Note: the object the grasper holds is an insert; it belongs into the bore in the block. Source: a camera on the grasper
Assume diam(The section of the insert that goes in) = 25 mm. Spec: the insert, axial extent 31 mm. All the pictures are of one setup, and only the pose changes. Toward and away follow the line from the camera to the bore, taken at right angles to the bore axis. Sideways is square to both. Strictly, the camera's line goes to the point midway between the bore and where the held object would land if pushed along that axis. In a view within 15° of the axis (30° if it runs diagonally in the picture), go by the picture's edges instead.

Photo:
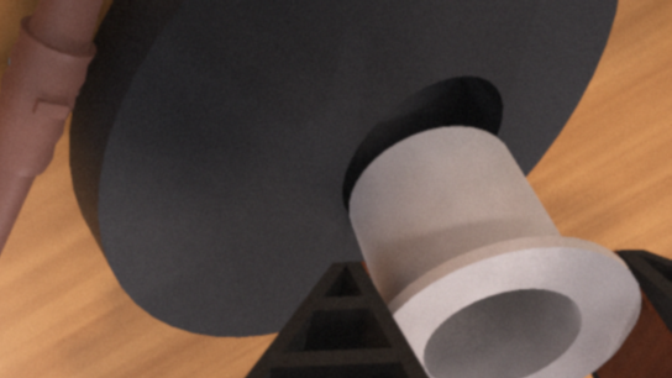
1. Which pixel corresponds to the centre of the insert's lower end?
[429, 193]

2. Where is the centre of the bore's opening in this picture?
[422, 156]

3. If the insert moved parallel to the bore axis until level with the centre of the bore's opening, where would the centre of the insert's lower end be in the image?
[414, 178]

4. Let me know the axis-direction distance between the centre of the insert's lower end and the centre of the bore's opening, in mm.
4.1

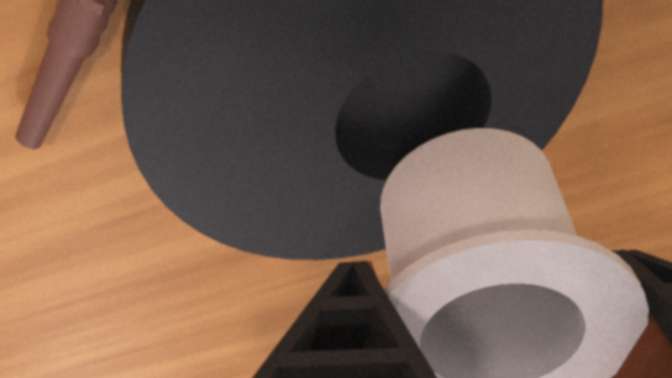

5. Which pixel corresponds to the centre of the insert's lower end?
[463, 196]

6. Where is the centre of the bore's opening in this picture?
[411, 120]

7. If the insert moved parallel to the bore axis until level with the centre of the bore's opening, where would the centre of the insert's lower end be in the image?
[417, 95]

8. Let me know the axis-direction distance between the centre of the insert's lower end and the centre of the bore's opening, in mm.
29.5

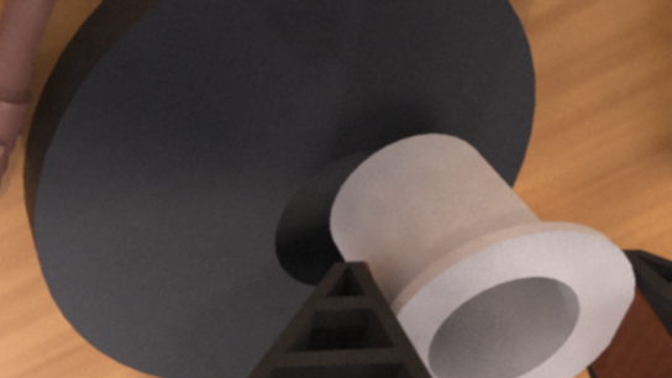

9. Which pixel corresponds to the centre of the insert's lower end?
[407, 204]

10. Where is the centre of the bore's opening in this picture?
[353, 222]

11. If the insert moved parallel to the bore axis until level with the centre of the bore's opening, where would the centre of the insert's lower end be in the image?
[390, 184]

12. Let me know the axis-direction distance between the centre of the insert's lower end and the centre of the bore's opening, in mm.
5.8

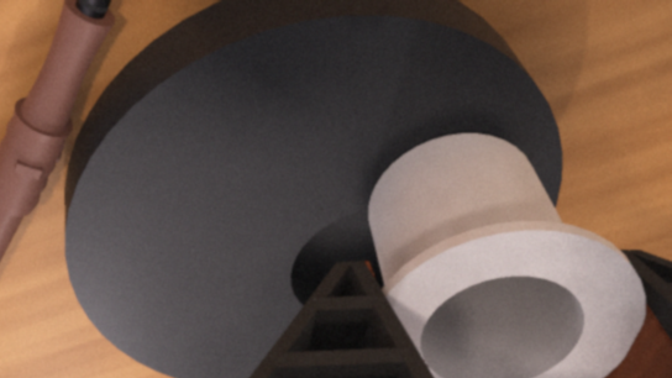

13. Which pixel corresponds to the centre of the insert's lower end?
[450, 203]

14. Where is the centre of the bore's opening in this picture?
[369, 267]

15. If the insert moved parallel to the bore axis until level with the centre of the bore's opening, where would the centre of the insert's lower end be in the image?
[441, 187]

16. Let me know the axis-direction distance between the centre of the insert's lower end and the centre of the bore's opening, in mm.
4.2

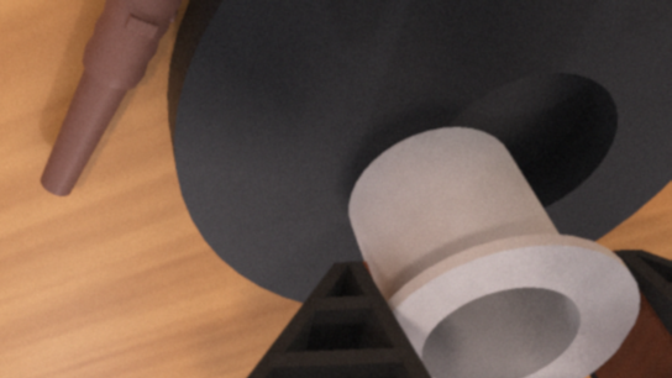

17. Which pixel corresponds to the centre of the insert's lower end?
[429, 195]

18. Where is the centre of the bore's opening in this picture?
[519, 153]

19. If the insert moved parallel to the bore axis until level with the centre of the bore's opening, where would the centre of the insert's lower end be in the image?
[423, 182]

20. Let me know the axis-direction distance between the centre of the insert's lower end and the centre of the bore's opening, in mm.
3.2

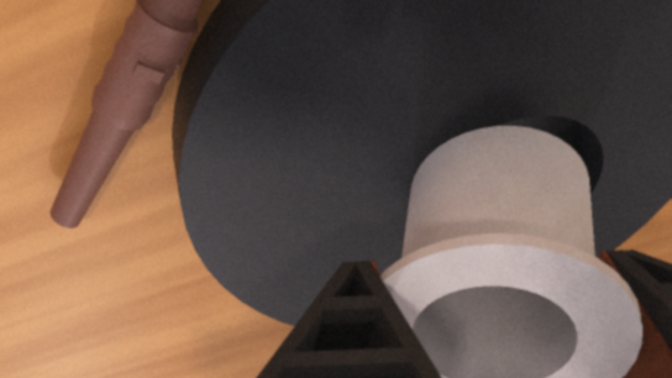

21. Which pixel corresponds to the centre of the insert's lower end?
[496, 194]

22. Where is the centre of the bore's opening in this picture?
[510, 189]

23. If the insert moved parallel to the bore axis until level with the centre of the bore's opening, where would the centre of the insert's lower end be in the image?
[485, 175]

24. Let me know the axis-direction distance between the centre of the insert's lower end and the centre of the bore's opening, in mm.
4.9

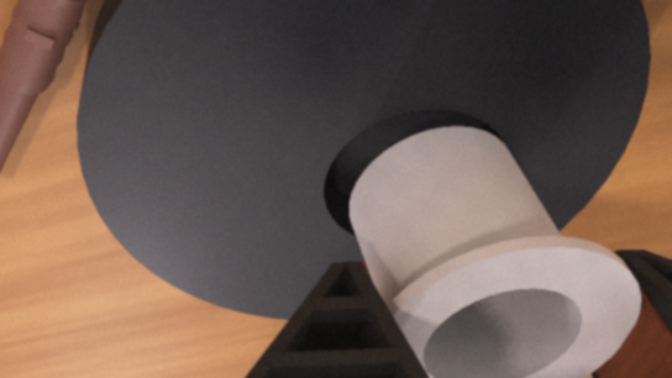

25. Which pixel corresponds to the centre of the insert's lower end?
[429, 193]

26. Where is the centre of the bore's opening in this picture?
[413, 182]

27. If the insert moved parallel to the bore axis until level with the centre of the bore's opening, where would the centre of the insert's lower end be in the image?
[426, 182]

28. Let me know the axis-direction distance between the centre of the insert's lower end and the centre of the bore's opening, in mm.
2.8
